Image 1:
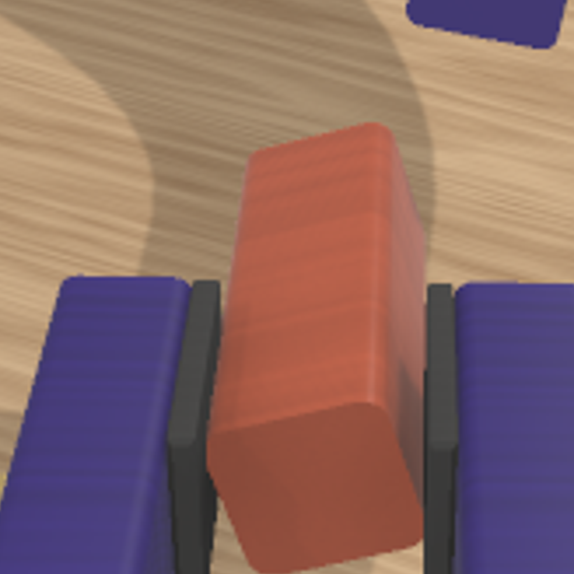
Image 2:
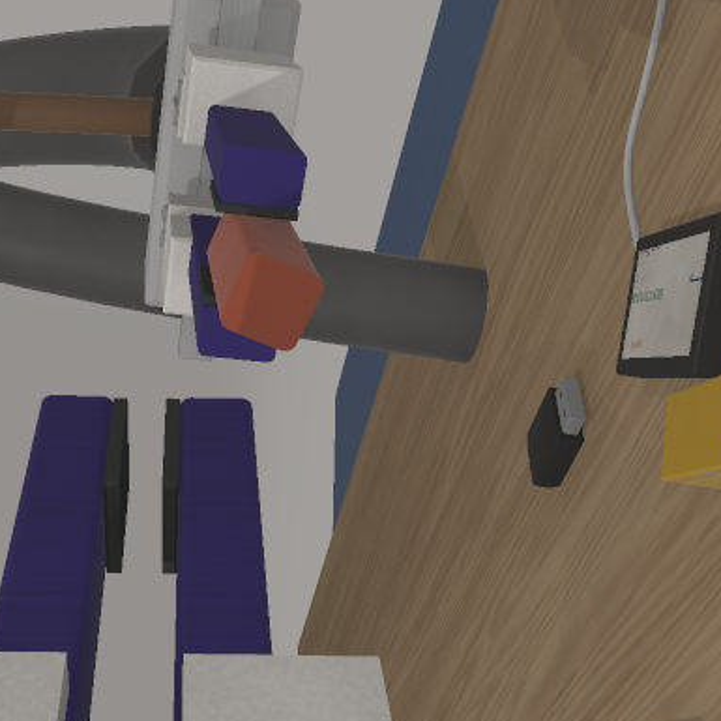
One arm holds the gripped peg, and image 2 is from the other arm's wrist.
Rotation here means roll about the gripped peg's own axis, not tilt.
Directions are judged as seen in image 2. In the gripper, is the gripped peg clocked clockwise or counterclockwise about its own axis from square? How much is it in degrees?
clockwise, 16.5 degrees

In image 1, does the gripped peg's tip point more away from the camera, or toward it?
away
